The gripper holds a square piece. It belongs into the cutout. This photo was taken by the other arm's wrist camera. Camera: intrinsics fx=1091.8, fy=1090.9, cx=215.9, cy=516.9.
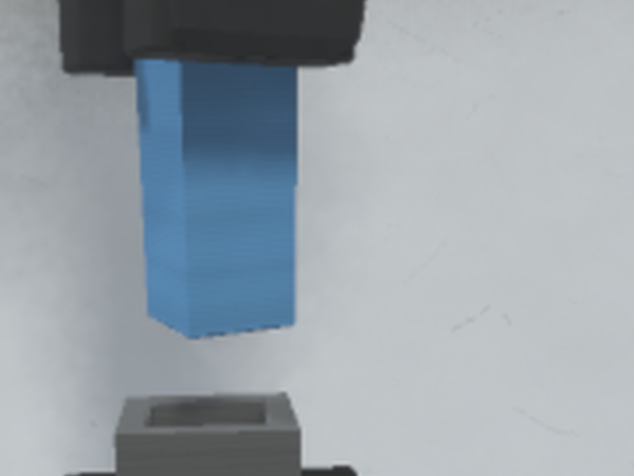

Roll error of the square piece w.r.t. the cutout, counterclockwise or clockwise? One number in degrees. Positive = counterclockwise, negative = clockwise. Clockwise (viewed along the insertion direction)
+23
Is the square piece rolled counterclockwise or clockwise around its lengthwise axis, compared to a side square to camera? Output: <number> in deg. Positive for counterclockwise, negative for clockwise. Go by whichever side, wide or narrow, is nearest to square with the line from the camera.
+23
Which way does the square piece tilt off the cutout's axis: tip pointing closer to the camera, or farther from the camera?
Farther
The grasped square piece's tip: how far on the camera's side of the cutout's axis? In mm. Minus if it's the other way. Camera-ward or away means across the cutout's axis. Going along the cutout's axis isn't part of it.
-2
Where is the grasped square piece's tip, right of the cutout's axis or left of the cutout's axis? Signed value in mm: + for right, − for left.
+2
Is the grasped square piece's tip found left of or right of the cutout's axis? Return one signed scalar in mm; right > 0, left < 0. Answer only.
+2
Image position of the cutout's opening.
(207, 412)
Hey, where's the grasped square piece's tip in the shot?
(220, 322)
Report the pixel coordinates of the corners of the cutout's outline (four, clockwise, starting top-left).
(152, 401), (261, 398), (268, 423), (146, 426)
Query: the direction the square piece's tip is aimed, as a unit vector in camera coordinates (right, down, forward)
[0.03, 0.92, 0.39]
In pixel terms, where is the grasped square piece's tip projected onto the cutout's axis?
(204, 325)
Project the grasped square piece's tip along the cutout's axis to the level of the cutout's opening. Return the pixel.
(222, 407)
